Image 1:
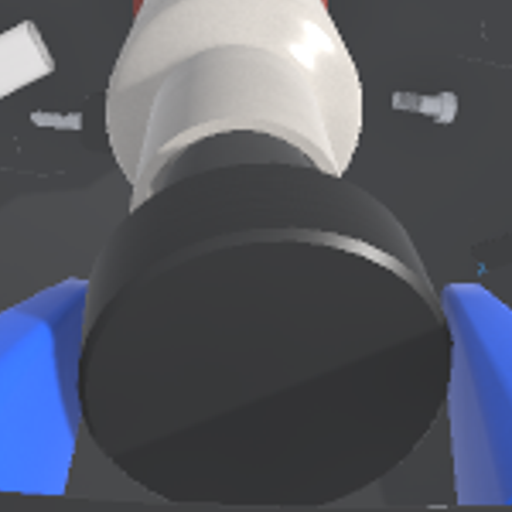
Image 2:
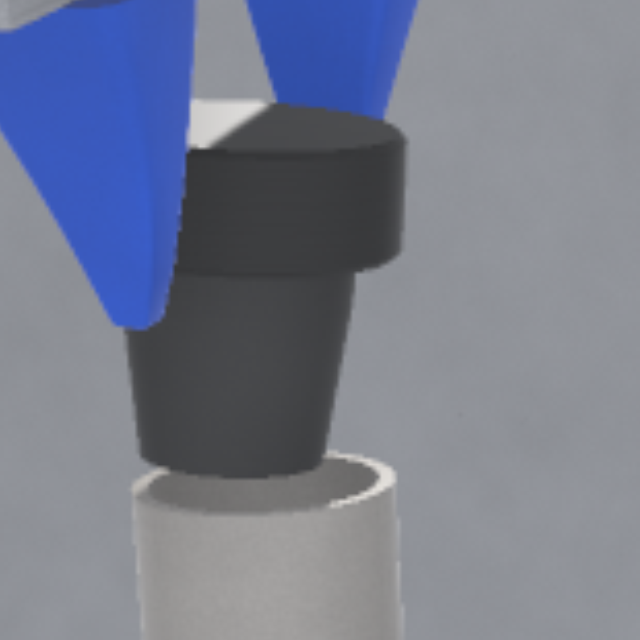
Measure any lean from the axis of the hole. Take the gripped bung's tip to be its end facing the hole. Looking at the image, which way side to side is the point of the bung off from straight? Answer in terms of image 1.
Left
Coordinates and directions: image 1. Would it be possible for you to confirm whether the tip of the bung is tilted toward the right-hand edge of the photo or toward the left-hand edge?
It is tilted toward the left-hand edge.
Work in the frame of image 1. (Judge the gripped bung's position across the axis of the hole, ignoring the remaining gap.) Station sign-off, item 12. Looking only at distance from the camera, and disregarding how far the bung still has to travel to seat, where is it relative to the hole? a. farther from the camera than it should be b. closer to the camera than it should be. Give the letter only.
b
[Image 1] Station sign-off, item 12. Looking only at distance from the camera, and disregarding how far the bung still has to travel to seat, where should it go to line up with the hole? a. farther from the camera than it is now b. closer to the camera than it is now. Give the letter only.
a
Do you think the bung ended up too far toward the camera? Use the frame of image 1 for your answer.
Yes
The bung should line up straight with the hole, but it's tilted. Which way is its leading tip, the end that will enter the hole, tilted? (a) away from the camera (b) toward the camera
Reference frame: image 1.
b
